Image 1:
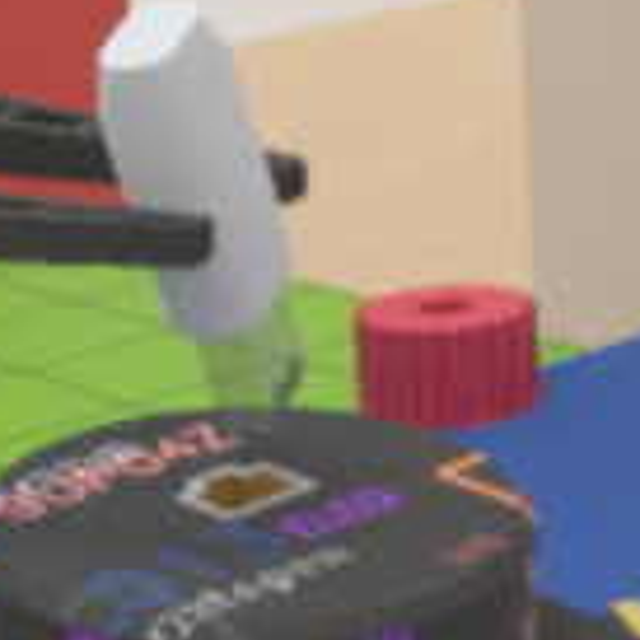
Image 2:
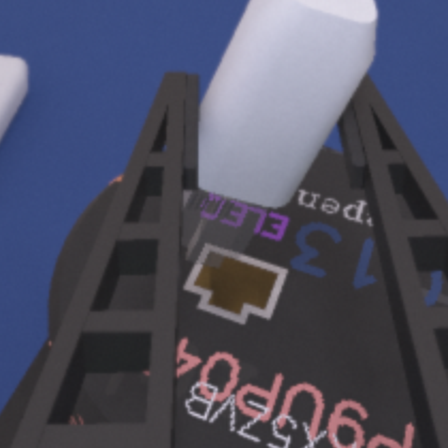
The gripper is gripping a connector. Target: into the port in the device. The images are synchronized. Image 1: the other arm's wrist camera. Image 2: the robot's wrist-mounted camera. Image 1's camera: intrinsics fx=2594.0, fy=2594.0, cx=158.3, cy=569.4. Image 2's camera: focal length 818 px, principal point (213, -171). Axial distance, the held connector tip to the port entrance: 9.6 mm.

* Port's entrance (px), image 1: (246, 491)
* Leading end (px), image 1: (266, 399)
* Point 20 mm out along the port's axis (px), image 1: (244, 327)
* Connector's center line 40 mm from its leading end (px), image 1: (174, 109)
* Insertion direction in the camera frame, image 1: [0.03, 0.91, 0.42]
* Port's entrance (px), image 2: (236, 279)
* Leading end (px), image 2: (203, 232)
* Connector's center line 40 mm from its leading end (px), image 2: (302, 45)
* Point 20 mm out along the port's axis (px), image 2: (236, 181)
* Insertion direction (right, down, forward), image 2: [0.01, 0.93, 0.36]
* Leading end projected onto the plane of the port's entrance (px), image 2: (203, 277)
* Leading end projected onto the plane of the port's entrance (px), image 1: (267, 475)

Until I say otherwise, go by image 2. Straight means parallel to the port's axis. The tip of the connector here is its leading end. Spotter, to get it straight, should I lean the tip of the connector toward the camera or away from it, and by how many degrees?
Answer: Toward the camera, 6°

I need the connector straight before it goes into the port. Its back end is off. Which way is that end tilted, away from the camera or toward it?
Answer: Toward the camera.

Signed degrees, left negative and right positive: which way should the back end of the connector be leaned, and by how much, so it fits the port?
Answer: -20°

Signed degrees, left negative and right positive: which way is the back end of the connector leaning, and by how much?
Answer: +20°

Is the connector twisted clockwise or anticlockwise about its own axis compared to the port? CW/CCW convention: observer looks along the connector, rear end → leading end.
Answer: Anticlockwise

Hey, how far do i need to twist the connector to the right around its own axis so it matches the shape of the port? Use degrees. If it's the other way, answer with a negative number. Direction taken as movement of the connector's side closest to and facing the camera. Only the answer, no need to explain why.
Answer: -22

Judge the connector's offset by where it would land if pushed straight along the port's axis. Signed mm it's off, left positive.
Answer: 5 mm

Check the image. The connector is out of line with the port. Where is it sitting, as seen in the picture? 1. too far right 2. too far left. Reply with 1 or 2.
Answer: 2
